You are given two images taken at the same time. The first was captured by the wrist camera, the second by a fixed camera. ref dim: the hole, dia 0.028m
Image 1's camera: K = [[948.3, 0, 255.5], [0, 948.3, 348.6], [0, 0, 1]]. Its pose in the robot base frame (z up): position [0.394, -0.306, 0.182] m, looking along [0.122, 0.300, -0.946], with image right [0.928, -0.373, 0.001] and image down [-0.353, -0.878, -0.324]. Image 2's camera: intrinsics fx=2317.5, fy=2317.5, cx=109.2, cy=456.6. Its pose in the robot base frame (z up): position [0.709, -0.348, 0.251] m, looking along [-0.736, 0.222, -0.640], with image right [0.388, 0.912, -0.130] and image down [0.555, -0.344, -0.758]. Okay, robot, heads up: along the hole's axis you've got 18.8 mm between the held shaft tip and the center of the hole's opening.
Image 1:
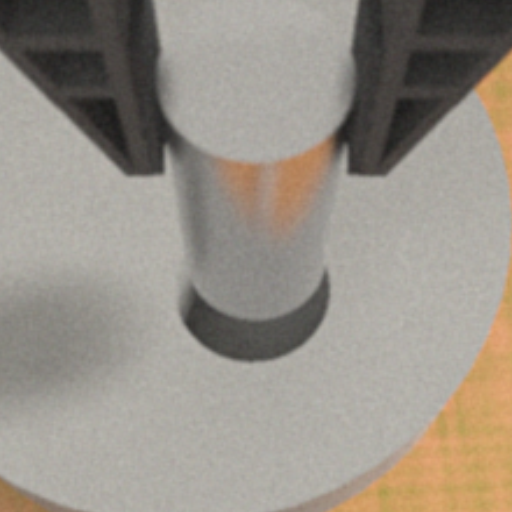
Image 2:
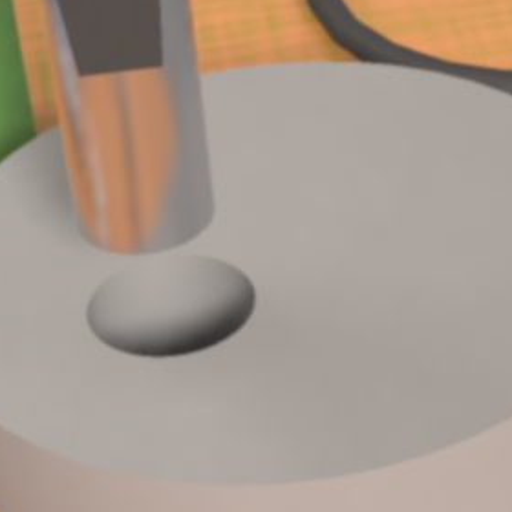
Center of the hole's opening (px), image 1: (252, 288)
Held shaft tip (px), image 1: (255, 254)
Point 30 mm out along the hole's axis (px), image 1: (251, 210)
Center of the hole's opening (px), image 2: (170, 304)
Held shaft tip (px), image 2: (145, 213)
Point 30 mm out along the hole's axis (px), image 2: (149, 151)
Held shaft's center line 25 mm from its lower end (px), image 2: (126, 78)
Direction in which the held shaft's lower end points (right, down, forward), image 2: [0.12, 0.76, 0.64]
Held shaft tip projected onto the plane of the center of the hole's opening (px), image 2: (158, 308)
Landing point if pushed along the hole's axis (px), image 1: (255, 298)

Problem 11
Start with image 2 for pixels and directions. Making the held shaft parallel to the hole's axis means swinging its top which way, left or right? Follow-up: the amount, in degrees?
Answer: Left, 0.3°

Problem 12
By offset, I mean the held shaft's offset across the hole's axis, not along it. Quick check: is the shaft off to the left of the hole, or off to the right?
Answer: It's off to the left.

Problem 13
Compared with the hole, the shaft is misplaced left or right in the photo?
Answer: Left

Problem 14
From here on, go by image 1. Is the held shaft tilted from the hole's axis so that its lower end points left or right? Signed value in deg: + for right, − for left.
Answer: 0.1
